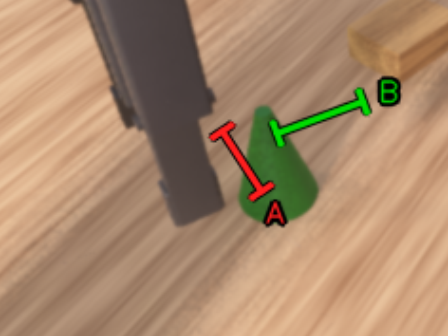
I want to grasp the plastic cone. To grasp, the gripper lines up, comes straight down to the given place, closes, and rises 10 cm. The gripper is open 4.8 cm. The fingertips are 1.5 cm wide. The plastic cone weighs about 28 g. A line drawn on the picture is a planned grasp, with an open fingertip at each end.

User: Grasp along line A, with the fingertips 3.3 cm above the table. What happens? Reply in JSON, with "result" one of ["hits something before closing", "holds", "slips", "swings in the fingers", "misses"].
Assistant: {"result": "slips"}
